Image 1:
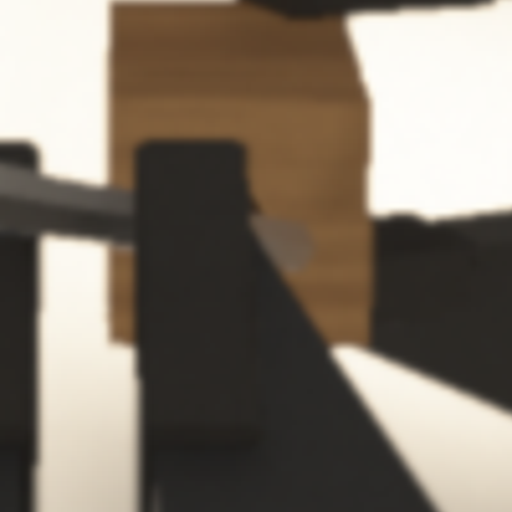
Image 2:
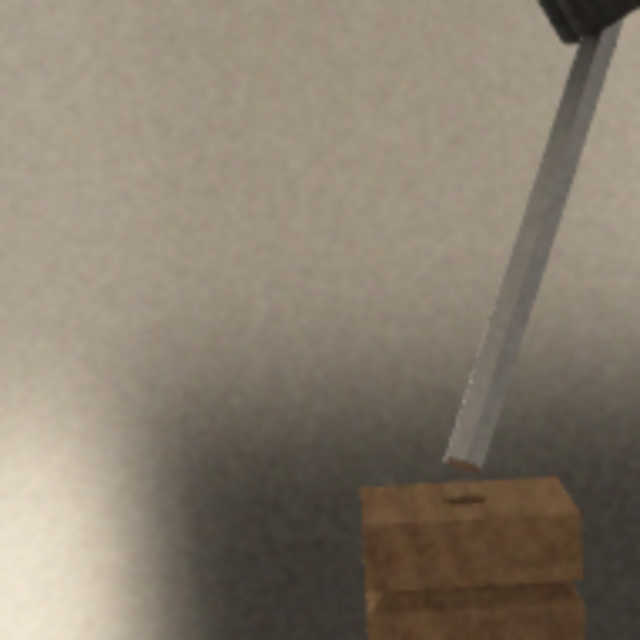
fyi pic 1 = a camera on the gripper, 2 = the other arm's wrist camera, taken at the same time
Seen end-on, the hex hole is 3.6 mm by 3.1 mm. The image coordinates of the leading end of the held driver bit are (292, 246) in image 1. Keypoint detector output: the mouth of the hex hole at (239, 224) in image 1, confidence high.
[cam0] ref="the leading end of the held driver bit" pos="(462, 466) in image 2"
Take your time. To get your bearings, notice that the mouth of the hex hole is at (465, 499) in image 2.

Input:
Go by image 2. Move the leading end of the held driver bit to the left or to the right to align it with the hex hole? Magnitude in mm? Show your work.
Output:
Tip at (462, 466), hex hole at (465, 499)
Gap along the axis ≈ 2.9 mm
Pushed straight in, it lands at (463, 507)
Its miss has a component of 1.6 px to the left
Scale that way ≈ 14.2 px/mm
Offset = 1.6 / 14.2 = 0.1 mm
=> Right, 0.1 mm
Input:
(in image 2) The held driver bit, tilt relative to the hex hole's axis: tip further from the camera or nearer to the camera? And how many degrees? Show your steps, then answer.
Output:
If it were straight, the held driver bit would be seen about 81° from end-on
It's seen about 101° from end-on
Its rear end leans 101 - 81 = 20° further from the camera, so its tip points nearer to the camera
=> Nearer, 20°
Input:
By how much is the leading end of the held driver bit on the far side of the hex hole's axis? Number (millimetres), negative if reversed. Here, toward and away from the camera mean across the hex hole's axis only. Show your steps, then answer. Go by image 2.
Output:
Image 2: tip at (462, 466), hex hole at (465, 499)
Image 1: tip at (292, 246), hex hole at (239, 224)
Let g be the gap along the axis, d the offset away from image 2's camera, and s the offset to the right in image 2
s ≈ -0.1 mm
In image 2 it looks 2.4 mm out along the axis: 0.98 g + 0.18 d = 2.4
In image 1 it looks 2.8 mm across the axis (right is positive): -0.98 d + 0.21 s = 2.8
Solving: g = 3.0 mm, d = -2.9 mm
=> -2.9
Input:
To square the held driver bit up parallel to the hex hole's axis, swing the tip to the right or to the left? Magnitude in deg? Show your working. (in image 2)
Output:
Tip at (462, 466)
30 mm back along its center line: (584, 82)
If it were straight, that would be at (443, 30)
The difference has a component of 143.9 px to the right
At about 14.23 px/mm, that's 143.9 / 14.23 = 10.1 mm
Its rear end leans asin(10.1 / 30) = 20° that way, so its tip points to the left
=> Right, 20°
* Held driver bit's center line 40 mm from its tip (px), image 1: (67, 209)
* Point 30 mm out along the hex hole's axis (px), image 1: (270, 435)
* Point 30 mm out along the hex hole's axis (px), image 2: (446, 75)
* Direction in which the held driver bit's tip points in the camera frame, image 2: [-0.29, 0.93, -0.22]
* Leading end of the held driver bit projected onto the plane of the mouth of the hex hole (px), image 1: (288, 229)
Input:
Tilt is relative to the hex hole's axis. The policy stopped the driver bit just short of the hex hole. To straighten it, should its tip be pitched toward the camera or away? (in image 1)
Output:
Its tip should be pitched toward the camera.
